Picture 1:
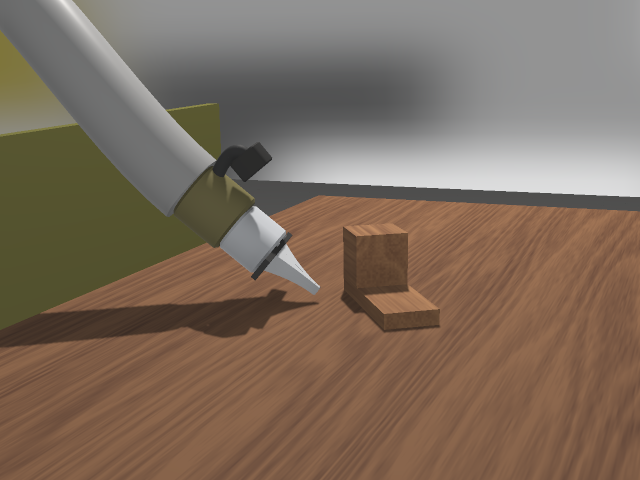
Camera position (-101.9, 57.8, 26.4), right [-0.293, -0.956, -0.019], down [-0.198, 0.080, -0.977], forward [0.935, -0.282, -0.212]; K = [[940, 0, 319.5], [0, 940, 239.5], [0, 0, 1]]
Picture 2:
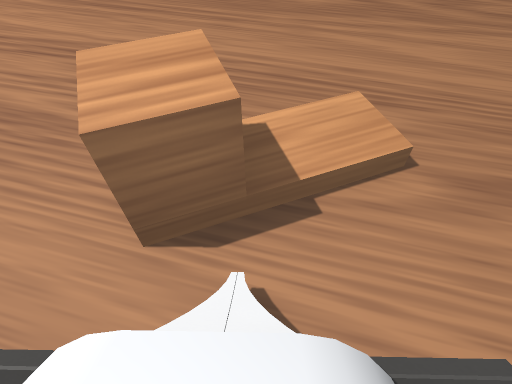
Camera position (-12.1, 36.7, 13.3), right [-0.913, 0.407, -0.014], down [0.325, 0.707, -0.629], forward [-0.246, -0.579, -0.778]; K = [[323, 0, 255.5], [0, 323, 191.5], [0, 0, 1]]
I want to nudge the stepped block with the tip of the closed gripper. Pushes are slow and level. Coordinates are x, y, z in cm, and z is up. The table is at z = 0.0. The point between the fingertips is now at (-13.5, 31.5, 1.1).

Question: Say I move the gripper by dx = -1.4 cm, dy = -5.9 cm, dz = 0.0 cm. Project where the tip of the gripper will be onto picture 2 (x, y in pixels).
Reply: (220, 171)

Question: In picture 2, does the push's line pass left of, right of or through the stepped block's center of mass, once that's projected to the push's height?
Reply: Through it

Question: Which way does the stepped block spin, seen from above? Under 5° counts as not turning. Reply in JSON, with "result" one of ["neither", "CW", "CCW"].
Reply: {"result": "neither"}
